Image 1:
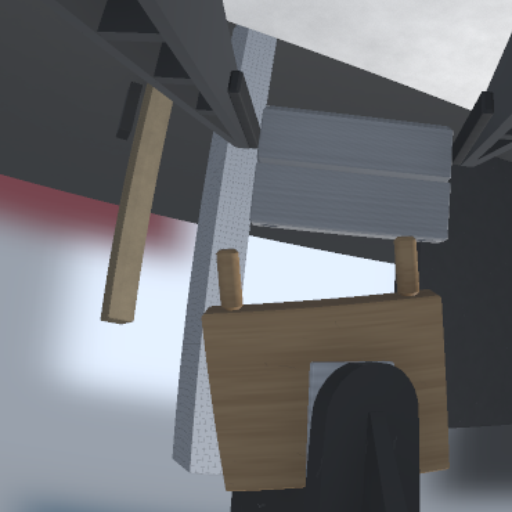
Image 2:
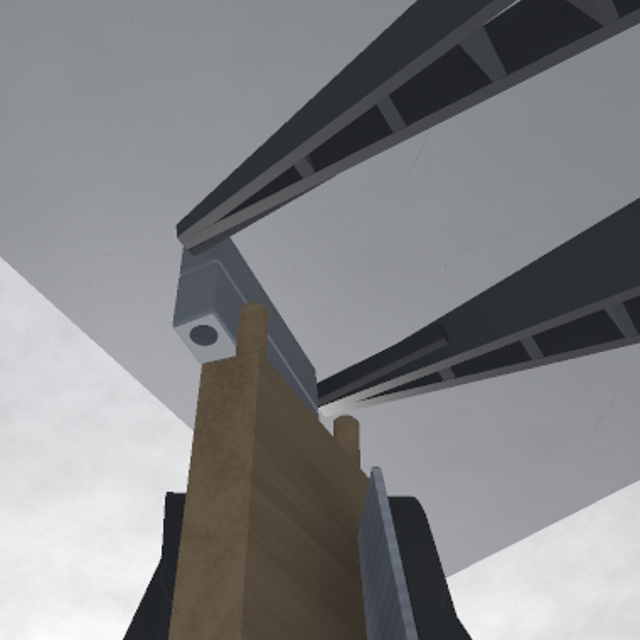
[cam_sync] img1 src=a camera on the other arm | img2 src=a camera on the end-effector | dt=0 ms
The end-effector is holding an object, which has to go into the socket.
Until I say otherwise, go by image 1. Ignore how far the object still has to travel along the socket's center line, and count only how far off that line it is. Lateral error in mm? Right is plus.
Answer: -5.8 mm
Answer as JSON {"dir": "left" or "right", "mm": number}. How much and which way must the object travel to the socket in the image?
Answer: {"dir": "right", "mm": 5.8}
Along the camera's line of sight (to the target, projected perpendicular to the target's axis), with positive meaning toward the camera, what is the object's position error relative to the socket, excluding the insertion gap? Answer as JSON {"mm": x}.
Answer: {"mm": 12.5}
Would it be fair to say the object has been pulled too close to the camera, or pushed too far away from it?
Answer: pulled
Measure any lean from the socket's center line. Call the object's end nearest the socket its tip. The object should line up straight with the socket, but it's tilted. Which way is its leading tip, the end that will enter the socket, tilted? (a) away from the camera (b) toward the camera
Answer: b
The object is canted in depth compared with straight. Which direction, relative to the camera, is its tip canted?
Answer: Toward the camera
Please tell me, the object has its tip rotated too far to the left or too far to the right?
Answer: Too far to the left.
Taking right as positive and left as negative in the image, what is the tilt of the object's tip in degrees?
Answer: -9.3°
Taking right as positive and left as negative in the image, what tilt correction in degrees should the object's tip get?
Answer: 9.3°
